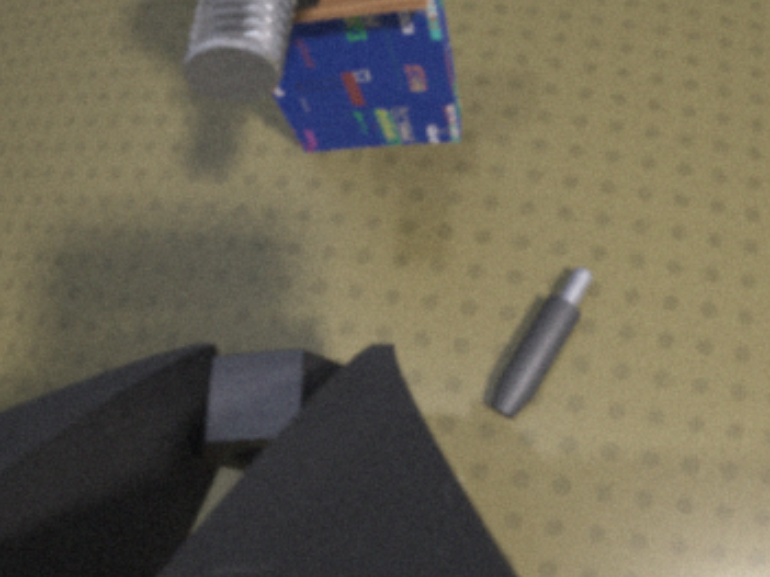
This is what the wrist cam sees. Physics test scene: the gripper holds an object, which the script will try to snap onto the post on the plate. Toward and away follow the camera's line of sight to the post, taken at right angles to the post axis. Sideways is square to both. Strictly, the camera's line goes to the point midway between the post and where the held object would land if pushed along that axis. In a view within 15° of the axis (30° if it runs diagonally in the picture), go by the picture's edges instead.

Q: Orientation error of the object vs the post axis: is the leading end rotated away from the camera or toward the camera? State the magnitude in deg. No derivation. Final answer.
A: Away, 7°
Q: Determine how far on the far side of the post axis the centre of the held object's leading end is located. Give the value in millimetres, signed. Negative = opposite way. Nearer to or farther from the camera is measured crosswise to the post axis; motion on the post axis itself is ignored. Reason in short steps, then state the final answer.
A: Leading end at (285,379), post at (230,75)
Gap along the axis ≈ 40.4 mm
Pushed straight on, it lands at (303,167)
Its miss has a component of 82.9 px away from the camera
Scale that way ≈ 3.21 px/mm
Offset = 82.9 / 3.21 = 25.8 mm
Final answer: 25.8
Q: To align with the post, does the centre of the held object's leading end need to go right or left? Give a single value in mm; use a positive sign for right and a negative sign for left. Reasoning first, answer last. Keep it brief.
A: Leading end at (285,379), post at (230,75)
Gap along the axis ≈ 40.4 mm
Pushed straight on, it lands at (303,167)
Its miss has a component of 85.5 px right
Scale that way ≈ 5.86 px/mm
Offset = 85.5 / 5.86 = 14.6 mm
Final answer: -14.6
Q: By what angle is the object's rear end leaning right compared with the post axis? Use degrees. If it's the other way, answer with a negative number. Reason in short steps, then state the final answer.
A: Leading end at (285,379)
10 mm back along its center line: (281,437)
If it were straight, that would be at (282,439)
The difference has a component of 0.9 px left
At about 6.02 px/mm, that's 0.9 / 6.02 = 0.1 mm
Its rear end leans asin(0.1 / 10) = 1° that way, so its leading end points right
Final answer: -1
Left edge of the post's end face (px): (184,71)
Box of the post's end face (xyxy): [184, 46, 277, 102]
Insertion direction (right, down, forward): [-0.01, -0.98, 0.18]
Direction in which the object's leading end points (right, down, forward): [-0.04, -0.96, 0.29]
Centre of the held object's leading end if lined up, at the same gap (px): (190,328)
